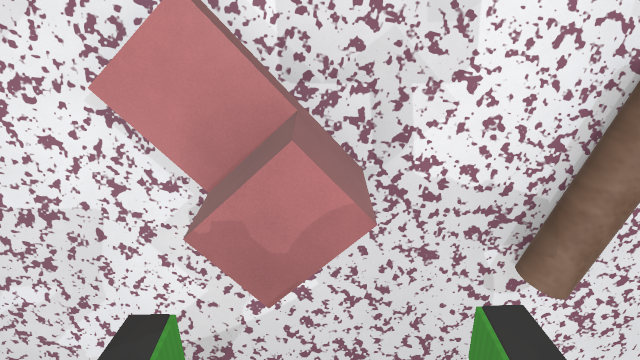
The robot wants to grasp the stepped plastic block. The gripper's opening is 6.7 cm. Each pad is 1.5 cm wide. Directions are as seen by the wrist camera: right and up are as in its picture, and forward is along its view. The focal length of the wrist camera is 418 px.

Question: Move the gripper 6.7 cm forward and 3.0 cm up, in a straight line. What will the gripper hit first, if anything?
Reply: The stepped plastic block

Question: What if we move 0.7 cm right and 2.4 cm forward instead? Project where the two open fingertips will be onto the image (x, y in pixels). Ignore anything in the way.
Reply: (234, 307) and (466, 301)
